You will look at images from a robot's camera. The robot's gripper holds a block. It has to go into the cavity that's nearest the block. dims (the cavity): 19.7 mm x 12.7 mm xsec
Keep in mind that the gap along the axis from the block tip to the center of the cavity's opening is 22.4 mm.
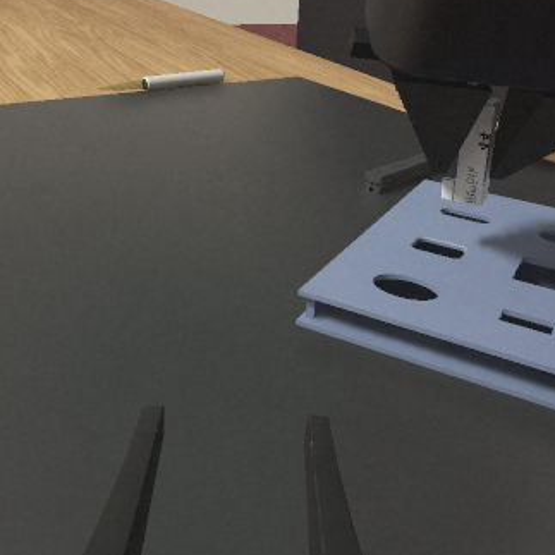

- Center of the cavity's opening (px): (439, 247)
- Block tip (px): (464, 197)
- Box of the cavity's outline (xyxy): [410, 235, 467, 259]
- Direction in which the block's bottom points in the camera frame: [0.03, 0.85, 0.52]
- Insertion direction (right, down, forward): [-0.06, 0.88, 0.46]
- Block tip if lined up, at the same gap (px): (448, 193)
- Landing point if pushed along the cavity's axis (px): (453, 251)
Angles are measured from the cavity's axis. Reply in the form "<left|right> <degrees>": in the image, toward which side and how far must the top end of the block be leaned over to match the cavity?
right 4
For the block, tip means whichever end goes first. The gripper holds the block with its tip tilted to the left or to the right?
The tip is tilted to the right.
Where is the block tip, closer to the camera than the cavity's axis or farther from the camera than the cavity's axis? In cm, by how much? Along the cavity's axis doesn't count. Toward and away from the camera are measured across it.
0.18 cm closer
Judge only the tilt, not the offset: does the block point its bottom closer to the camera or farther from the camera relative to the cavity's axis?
Farther
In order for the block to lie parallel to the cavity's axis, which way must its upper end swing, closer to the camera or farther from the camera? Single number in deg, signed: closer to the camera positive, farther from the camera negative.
-5
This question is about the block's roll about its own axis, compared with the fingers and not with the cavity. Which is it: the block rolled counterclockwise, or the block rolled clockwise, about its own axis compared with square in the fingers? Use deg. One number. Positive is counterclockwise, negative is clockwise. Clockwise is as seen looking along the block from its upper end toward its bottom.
-31
